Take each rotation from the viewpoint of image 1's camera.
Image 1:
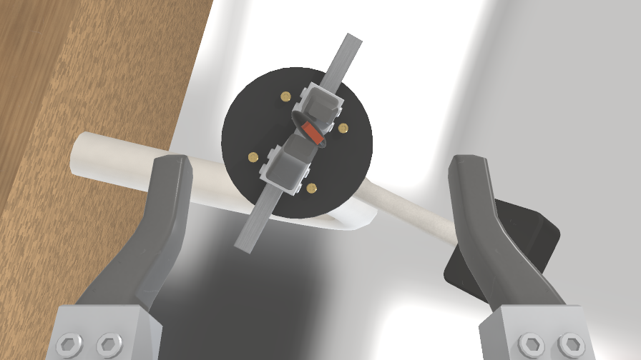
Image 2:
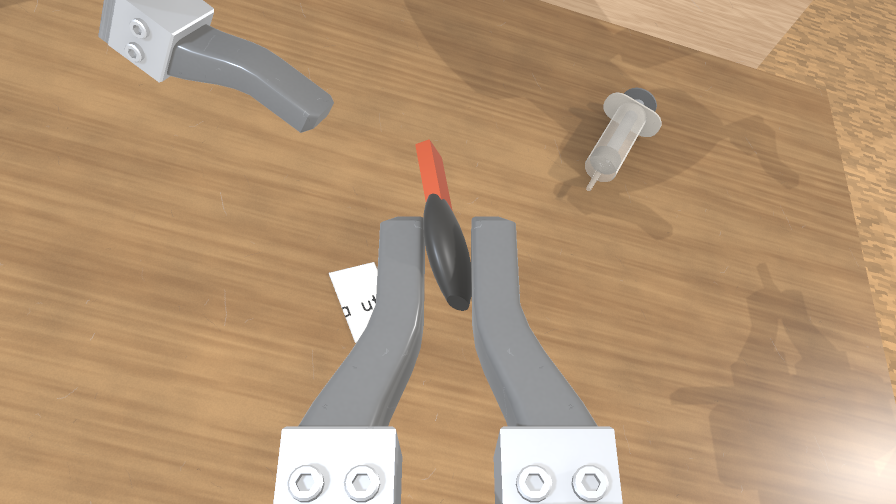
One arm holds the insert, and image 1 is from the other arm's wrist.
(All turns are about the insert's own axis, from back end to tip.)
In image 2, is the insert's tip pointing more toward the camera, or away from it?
away
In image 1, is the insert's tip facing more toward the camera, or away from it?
toward
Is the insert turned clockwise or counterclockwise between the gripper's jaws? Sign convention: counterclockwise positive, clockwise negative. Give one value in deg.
-19
